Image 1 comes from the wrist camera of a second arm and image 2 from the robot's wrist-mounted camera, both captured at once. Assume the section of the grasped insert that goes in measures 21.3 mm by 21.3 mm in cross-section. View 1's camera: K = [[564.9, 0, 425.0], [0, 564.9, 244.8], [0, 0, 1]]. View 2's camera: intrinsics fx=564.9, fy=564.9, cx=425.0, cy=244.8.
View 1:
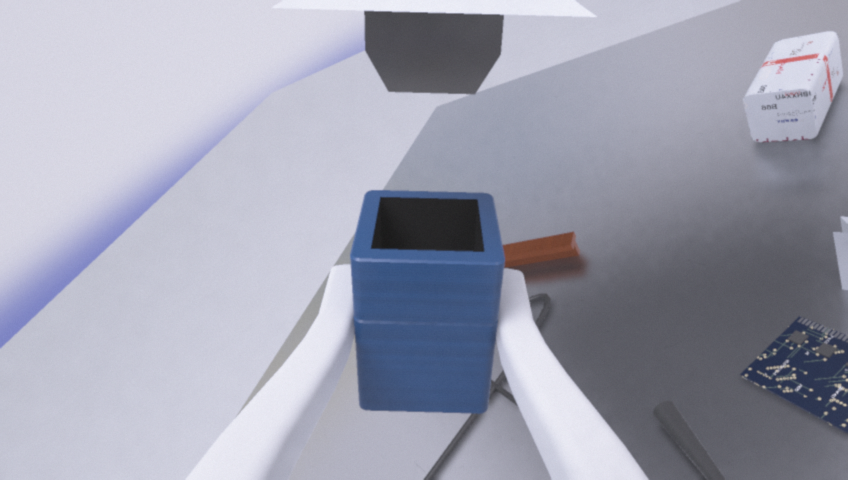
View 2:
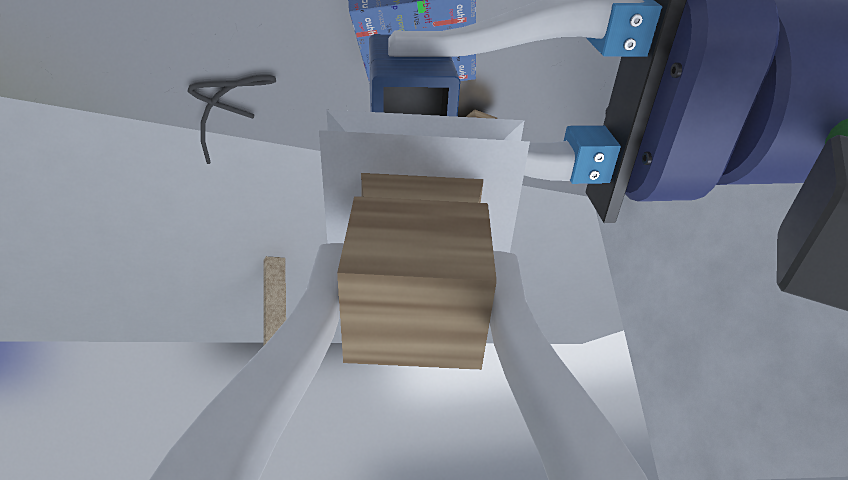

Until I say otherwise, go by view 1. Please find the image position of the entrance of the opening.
[428, 222]

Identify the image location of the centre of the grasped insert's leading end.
[431, 86]

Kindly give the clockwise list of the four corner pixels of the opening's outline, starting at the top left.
[380, 196], [477, 199], [484, 252], [370, 249]

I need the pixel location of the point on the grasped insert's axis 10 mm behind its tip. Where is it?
[433, 26]

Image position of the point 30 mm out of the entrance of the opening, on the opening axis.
[432, 74]

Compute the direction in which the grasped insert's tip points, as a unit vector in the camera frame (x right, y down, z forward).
[-0.03, 0.91, 0.42]

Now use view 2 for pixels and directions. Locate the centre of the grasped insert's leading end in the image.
[423, 159]

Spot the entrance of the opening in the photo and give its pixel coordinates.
[415, 117]

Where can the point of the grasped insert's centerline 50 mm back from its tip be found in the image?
[417, 267]

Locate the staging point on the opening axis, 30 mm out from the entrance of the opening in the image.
[424, 162]

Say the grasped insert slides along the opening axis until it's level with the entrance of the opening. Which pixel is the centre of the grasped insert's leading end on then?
[415, 117]

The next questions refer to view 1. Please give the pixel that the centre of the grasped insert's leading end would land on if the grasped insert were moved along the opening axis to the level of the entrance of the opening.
[428, 222]

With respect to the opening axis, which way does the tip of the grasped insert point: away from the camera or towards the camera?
Towards

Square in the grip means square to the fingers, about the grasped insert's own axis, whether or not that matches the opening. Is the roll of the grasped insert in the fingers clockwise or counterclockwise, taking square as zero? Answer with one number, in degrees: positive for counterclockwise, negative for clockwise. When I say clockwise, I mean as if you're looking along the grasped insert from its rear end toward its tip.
0

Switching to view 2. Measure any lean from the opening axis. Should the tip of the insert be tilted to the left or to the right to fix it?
The tip should be tilted to the left.

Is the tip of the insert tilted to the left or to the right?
The tip is tilted to the right.
